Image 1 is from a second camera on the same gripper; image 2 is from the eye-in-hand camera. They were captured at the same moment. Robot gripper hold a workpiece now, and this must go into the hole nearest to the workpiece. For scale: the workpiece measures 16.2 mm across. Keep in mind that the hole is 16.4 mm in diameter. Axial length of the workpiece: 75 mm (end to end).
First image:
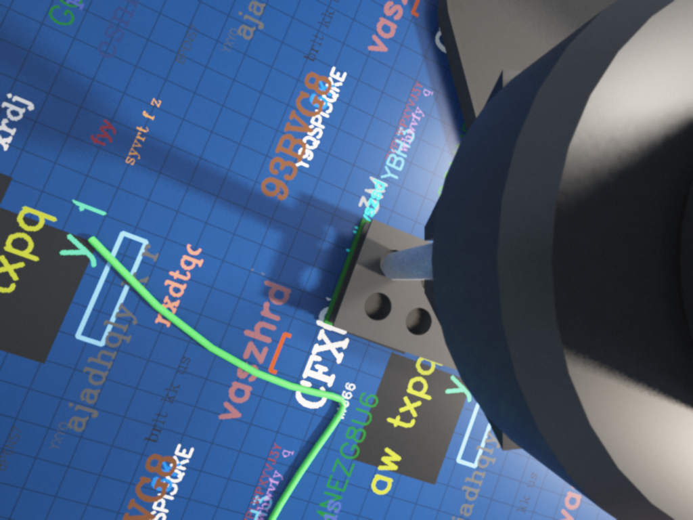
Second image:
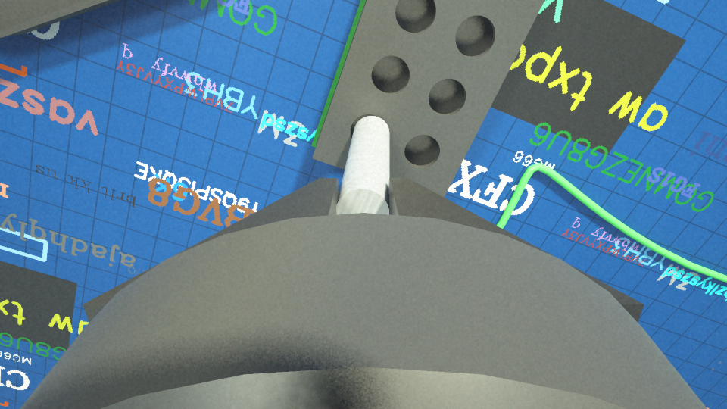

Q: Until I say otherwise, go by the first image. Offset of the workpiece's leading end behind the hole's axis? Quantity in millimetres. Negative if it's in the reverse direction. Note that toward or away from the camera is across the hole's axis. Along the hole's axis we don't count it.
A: 0.2

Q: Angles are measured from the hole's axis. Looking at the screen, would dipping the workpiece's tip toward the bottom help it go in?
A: No

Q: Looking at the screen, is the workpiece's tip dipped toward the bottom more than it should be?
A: Yes

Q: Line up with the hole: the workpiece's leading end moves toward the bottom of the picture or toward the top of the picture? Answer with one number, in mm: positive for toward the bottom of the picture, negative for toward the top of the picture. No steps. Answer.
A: -1.4

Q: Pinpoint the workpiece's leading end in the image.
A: (395, 266)

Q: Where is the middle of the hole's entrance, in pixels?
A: (393, 263)

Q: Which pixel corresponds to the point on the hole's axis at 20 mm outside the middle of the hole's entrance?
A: (404, 263)

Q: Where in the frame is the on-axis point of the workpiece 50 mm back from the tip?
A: (428, 262)

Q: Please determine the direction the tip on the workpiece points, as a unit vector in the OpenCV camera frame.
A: [-0.18, 0.05, 0.98]

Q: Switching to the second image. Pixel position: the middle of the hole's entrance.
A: (368, 132)

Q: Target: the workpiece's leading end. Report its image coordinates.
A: (371, 133)

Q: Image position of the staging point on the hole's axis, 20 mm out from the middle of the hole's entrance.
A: (368, 147)

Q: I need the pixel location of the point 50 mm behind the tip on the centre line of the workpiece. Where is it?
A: (366, 179)

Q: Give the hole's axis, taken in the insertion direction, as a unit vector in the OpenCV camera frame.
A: [0.00, -0.45, 0.89]

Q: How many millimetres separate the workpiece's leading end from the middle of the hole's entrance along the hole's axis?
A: 2.5 mm

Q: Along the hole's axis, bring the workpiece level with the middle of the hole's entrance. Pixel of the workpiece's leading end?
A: (371, 131)

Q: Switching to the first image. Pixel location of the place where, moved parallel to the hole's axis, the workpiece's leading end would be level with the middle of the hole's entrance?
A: (393, 266)

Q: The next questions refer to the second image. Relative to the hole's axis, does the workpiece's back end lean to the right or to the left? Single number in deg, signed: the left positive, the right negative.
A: 3

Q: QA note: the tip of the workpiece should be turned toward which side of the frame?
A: Left

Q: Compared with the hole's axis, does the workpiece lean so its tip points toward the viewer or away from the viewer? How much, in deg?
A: 0 deg

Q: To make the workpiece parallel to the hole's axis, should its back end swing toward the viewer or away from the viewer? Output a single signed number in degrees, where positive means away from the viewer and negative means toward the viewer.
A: 0
